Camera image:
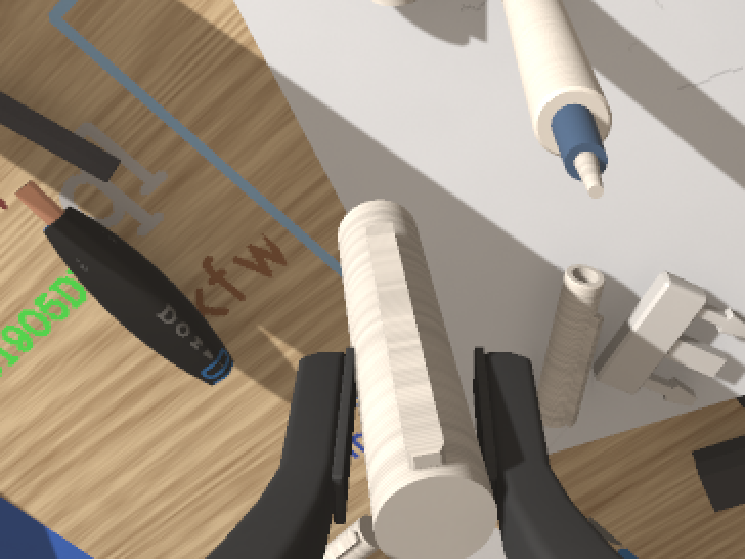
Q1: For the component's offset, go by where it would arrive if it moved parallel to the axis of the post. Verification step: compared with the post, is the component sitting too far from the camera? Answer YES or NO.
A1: YES
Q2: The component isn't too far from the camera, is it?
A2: Yes, it is.
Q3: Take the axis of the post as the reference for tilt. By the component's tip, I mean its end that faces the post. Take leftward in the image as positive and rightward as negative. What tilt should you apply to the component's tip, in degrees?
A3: -9°
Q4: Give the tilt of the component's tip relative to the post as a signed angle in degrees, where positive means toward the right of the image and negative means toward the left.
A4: -9°
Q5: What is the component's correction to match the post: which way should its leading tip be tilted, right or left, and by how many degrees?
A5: Right, 9 degrees
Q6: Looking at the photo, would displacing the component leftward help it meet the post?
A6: No
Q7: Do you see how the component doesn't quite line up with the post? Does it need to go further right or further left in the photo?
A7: It needs to go further right.
